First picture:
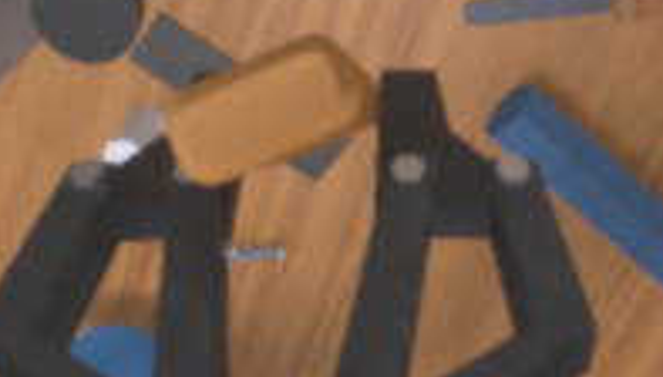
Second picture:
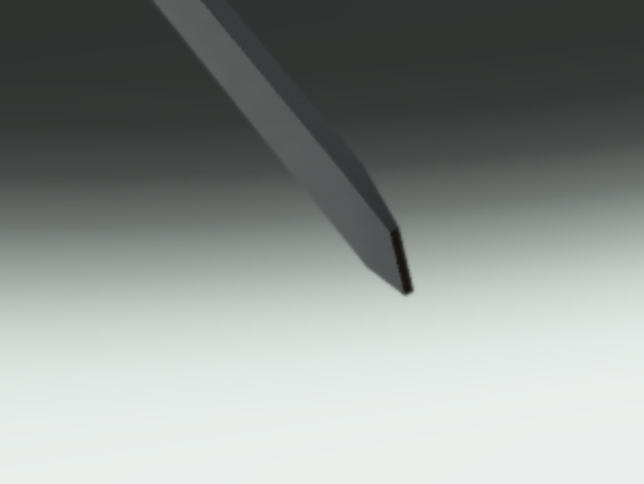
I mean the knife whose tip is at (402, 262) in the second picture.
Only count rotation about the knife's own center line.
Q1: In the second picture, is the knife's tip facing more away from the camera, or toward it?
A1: Toward
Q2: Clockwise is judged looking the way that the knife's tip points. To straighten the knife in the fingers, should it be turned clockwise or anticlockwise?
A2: Clockwise
